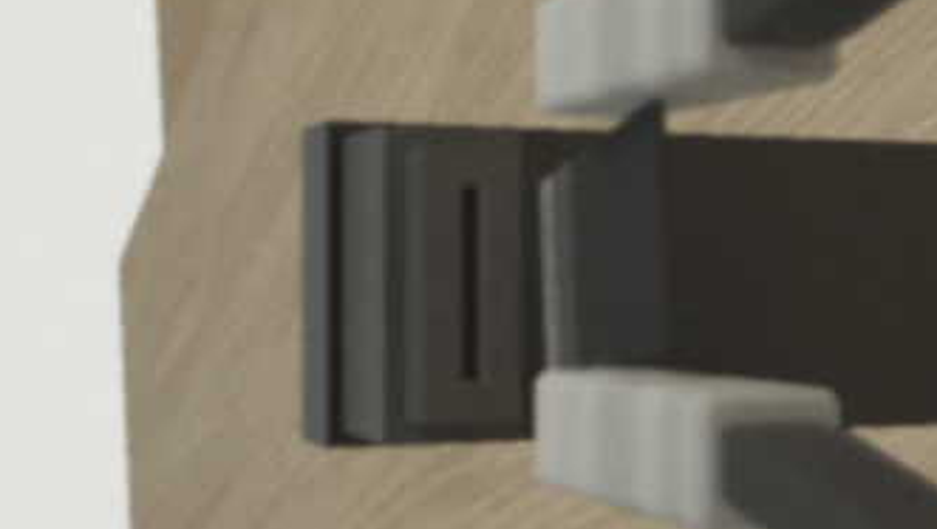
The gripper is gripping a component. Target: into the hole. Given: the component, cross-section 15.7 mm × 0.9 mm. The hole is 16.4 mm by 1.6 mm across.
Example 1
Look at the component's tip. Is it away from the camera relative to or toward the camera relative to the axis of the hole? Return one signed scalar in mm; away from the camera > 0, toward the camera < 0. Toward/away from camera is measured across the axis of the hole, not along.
1.5
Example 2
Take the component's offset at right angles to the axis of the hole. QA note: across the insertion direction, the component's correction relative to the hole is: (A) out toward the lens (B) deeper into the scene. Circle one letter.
A
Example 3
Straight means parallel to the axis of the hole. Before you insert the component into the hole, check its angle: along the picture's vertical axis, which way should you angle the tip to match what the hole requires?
Up
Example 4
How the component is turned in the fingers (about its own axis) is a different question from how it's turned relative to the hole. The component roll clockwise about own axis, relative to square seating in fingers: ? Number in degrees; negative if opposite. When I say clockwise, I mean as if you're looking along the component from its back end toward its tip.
-1
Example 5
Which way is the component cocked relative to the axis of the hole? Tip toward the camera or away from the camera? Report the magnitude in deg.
away, 8°
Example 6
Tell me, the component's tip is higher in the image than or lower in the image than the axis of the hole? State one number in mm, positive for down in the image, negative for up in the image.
-0.1
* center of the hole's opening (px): (472, 284)
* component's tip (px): (549, 283)
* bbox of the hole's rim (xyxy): [463, 187, 481, 382]
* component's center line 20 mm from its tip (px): (614, 248)
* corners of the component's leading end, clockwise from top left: (540, 184), (551, 184), (558, 384), (547, 384)
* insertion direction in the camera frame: [-0.39, 0.00, 0.92]
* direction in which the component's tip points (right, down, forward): [-0.25, 0.12, 0.96]
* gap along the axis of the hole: 14.2 mm
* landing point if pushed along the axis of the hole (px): (489, 283)
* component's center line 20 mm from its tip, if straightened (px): (656, 284)
